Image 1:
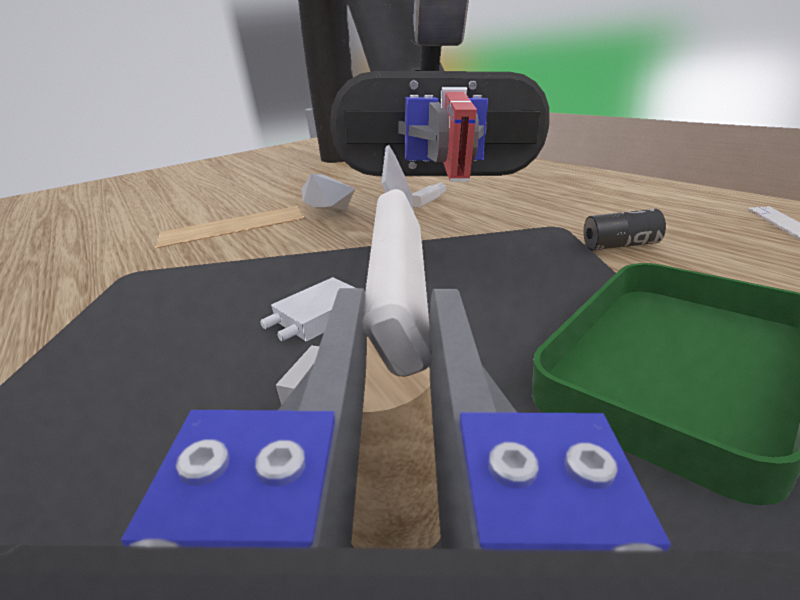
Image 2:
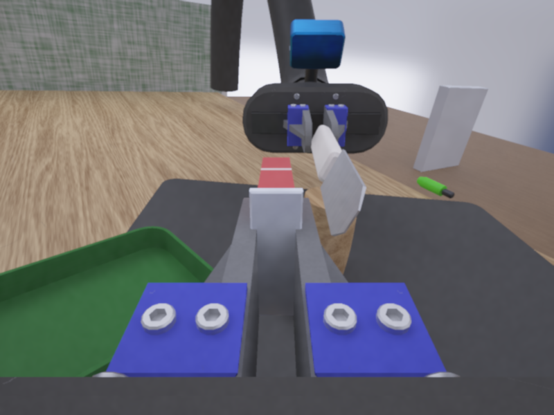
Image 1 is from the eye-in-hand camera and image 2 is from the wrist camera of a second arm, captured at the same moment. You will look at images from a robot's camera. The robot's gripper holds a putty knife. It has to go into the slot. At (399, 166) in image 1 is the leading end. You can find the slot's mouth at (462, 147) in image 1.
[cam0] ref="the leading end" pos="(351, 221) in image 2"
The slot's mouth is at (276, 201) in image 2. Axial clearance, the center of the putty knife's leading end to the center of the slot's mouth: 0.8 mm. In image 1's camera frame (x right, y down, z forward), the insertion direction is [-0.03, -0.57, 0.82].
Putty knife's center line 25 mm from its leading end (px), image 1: (399, 183)
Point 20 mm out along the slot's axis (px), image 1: (470, 161)
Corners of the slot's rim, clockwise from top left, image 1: (461, 116), (469, 116), (463, 175), (456, 175)
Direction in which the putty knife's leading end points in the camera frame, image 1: [0.00, -0.52, 0.86]
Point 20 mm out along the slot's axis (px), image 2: (276, 183)
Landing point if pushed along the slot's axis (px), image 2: (352, 222)
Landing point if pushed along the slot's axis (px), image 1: (399, 166)
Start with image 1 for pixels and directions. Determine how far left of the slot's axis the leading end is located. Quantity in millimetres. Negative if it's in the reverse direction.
29.1
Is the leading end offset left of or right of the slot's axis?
Left
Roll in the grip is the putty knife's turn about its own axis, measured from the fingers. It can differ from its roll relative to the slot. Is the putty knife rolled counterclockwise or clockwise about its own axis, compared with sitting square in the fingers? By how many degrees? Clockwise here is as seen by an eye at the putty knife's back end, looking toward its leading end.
Counterclockwise, 25°
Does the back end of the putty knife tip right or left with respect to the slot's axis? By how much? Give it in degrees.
Left, 1°
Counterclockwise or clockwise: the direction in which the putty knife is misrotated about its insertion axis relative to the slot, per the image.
counterclockwise
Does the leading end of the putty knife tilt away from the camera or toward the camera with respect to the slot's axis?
Away
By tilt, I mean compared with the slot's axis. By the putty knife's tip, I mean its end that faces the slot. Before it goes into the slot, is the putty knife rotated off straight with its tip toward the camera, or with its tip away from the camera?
It's rotated with its tip away from the camera.
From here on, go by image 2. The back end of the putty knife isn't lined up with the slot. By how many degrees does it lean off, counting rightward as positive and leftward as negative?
+3°
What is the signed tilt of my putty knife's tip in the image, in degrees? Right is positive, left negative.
-3°
